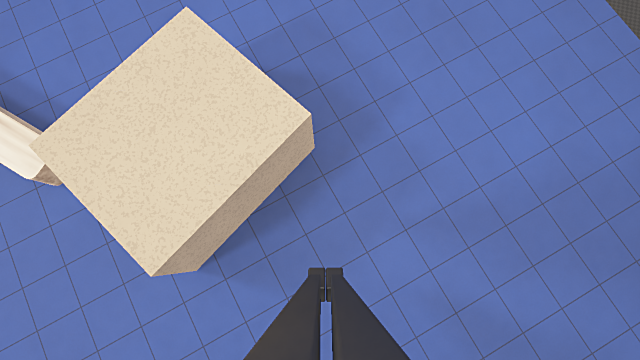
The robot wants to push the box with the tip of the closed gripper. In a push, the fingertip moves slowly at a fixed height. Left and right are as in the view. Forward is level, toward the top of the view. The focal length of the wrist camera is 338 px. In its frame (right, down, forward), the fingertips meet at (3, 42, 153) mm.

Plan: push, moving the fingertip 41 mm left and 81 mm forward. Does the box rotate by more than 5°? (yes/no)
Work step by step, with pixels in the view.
The push goes from (325, 273) to (243, 106).
In the view, it goes mostly up.
The center of mass is at (191, 146). Projected to the push's height, it's at (179, 137).
The push's line passes right of the center of mass.
Pushing up, right of the center of mass, turns it counterclockwise.
Answer: yes

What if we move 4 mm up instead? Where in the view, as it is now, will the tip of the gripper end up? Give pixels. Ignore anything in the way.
(325, 274)

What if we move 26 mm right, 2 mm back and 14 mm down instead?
(378, 276)
